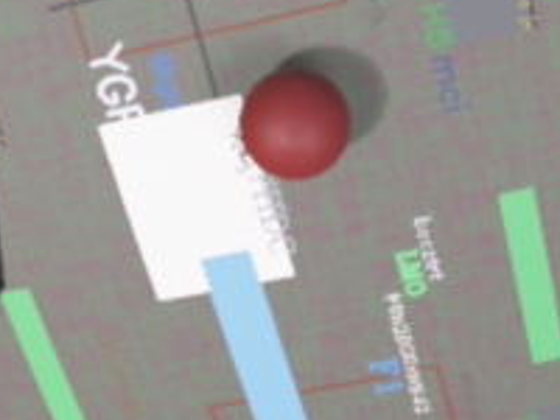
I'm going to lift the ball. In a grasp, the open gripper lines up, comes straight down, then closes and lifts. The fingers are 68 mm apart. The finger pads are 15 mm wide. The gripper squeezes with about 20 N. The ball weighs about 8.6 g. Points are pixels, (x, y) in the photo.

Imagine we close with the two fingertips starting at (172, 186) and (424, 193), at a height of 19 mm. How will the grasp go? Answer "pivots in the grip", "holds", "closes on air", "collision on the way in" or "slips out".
slips out
